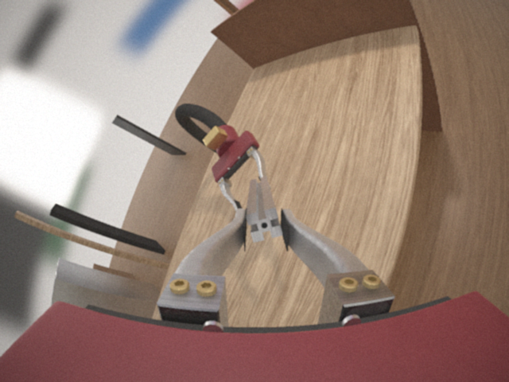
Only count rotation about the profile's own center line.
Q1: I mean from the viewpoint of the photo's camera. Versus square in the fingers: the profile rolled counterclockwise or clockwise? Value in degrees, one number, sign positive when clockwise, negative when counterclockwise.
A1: -16
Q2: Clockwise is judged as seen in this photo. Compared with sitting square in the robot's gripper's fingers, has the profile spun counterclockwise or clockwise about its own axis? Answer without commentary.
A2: counterclockwise
